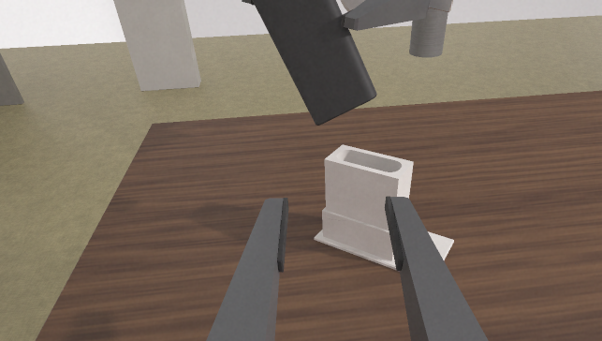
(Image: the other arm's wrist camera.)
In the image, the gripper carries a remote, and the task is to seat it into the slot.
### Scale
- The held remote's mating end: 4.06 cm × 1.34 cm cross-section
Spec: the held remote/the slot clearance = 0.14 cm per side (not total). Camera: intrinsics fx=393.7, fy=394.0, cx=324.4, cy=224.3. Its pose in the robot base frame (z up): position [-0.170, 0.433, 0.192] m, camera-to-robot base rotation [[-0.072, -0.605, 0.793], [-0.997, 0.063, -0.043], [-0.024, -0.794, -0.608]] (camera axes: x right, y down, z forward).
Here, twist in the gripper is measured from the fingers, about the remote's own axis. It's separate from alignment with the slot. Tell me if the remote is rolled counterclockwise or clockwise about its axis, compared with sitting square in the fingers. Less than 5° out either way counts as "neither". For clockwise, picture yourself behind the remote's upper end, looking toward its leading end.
Counterclockwise
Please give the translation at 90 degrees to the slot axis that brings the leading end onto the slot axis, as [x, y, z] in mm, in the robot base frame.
[-3.6, -14.1, 0.0]
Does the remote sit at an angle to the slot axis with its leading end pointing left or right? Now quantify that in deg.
27° right
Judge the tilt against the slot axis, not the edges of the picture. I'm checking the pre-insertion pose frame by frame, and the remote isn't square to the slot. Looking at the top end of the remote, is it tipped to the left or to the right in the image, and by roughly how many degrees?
To the left, about 27°
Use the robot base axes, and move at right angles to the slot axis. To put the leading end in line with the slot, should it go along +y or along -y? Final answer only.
-y
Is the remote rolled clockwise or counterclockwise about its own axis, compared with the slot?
Counterclockwise
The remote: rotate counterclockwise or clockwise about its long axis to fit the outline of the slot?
Clockwise
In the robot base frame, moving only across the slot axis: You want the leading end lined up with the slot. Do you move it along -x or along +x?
-x
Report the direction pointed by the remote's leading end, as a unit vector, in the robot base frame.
[-0.27, -0.42, -0.87]
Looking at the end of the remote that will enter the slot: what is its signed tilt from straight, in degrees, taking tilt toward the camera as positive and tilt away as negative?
13°
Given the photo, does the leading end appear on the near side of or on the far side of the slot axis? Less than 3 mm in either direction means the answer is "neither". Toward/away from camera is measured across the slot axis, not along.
neither
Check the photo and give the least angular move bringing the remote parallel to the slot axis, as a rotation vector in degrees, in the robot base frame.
[25, -16, 0]
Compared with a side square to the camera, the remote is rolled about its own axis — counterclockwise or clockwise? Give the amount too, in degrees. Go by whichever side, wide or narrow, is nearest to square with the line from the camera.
13° clockwise
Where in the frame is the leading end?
(346, 111)
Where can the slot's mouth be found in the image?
(368, 160)
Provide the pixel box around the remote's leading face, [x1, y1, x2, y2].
[317, 95, 376, 125]
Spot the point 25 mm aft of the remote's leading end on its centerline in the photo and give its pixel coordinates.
(327, 70)
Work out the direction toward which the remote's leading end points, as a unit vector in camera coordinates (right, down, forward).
[0.46, 0.82, 0.34]
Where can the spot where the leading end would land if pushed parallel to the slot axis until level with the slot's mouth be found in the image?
(345, 159)
